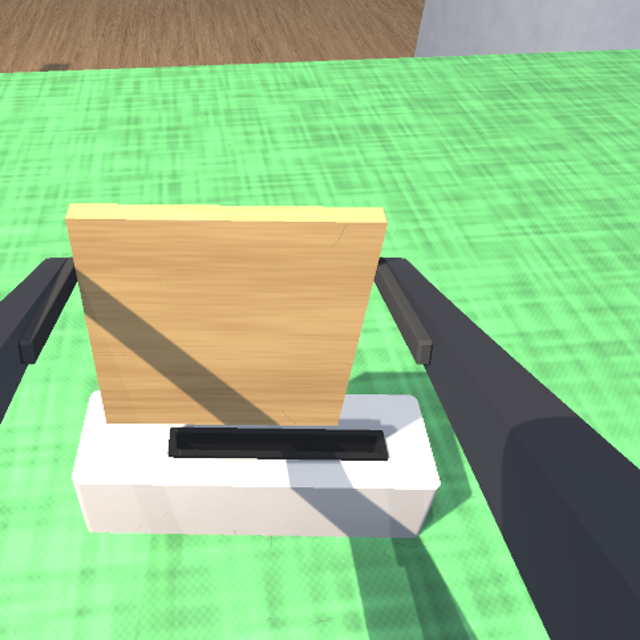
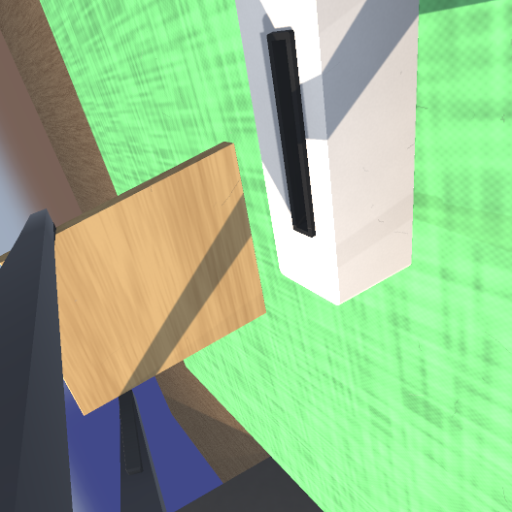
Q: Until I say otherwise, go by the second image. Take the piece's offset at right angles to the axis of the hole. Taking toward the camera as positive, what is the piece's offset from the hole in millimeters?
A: -1.6 mm

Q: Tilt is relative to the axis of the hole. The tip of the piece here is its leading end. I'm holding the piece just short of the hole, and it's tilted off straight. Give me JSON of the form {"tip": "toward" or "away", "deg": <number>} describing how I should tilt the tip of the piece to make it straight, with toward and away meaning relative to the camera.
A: {"tip": "toward", "deg": 2.0}

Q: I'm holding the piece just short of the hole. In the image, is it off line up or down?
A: down
